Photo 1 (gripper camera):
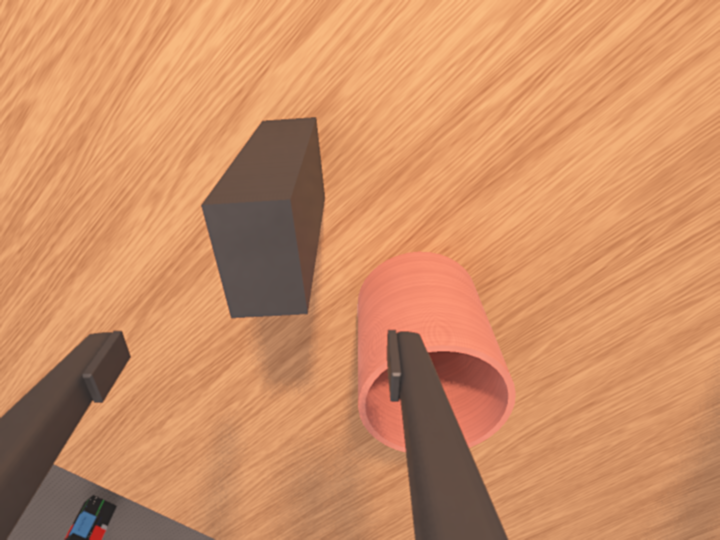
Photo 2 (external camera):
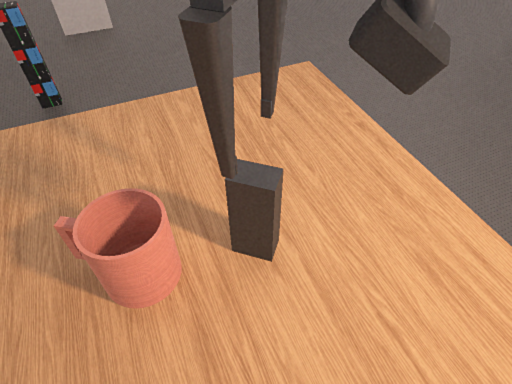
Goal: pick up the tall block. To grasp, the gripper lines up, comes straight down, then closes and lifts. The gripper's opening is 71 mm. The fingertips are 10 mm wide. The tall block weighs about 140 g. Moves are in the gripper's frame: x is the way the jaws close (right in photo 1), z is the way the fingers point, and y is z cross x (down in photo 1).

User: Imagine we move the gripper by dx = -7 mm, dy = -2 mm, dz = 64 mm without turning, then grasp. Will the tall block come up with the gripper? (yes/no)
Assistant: yes

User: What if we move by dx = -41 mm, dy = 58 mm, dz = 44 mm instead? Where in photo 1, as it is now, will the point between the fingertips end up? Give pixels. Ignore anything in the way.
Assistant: (196, 379)

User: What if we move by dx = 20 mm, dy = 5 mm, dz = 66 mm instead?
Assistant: (338, 244)
